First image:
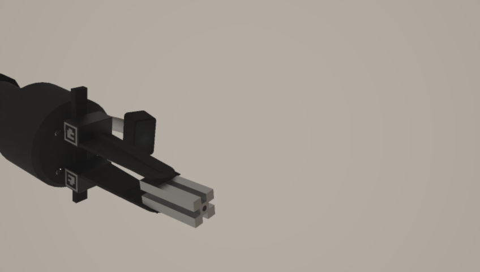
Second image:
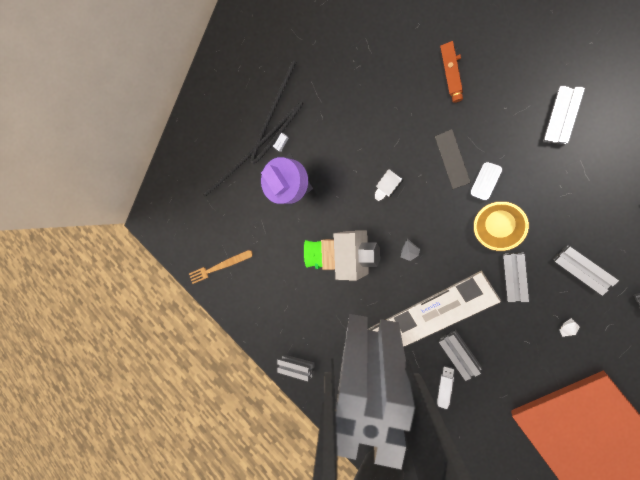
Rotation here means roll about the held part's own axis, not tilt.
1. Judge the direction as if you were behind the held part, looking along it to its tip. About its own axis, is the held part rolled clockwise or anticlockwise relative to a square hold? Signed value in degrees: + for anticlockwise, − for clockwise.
-7
